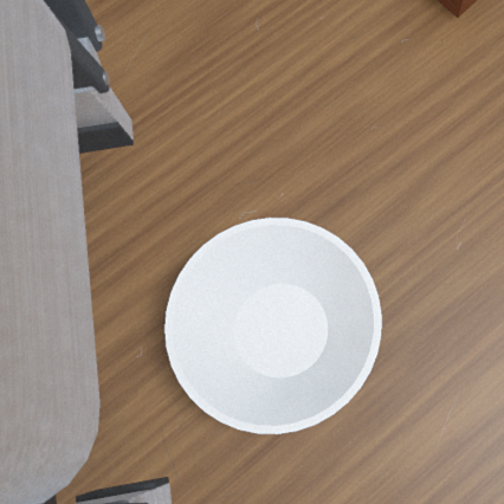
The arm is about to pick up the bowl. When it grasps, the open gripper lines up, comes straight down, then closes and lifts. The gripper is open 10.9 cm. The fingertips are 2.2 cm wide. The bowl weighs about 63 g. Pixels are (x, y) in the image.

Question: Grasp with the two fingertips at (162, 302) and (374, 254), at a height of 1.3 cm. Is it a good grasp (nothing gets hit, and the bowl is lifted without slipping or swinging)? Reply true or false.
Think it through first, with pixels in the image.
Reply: Way in: clear.
The fingers overlap it by 2.4 cm from their tips.
Width at the pads: 9.0 cm
Once gripped, the pads press on it about 10° from head-on.
Weight: about 63 g
Center of mass: (278, 327), 2.7 cm horizontally from the middle of where it's gripped
The pads can hold that.
Answer: true
